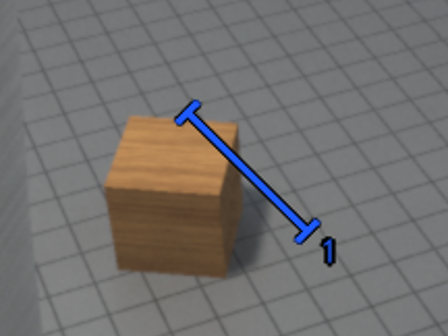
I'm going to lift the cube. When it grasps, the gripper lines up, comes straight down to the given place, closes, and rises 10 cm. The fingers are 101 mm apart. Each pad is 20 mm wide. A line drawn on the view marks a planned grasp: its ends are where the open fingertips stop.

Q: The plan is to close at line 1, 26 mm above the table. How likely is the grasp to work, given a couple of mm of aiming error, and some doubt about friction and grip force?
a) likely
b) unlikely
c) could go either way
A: b
